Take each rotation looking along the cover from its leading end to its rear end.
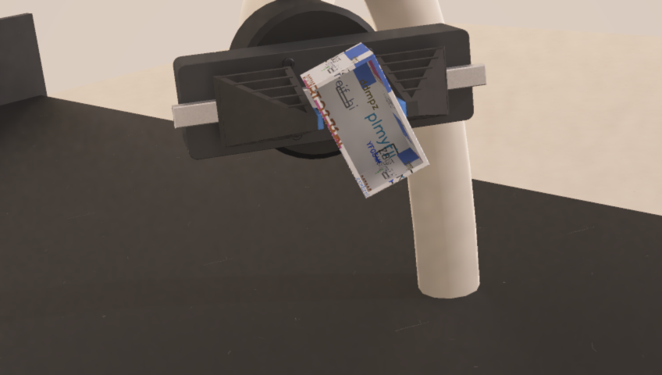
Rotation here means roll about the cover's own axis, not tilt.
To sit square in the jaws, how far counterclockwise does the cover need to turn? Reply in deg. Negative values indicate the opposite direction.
-22
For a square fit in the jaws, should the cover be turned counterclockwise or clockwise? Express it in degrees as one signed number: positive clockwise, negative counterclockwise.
22
